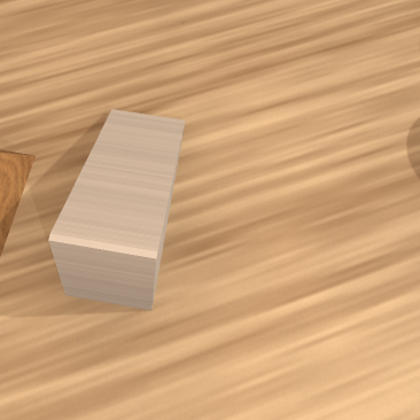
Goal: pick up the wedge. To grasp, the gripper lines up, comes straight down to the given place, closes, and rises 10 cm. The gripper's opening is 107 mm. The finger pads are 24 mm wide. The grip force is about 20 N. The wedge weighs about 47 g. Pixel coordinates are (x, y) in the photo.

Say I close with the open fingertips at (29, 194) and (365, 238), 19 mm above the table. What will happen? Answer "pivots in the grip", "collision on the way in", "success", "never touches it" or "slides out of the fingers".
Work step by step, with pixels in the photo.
Way in: clear.
The fingers overlap it by 17 mm from their tips.
Width at the pads: 28 mm
Once gripped, the pads press on it head-on.
Weight: about 47 g
Center of mass: (123, 210), 2 mm horizontally from the middle of where it's gripped
The pads can hold that.
Answer: success
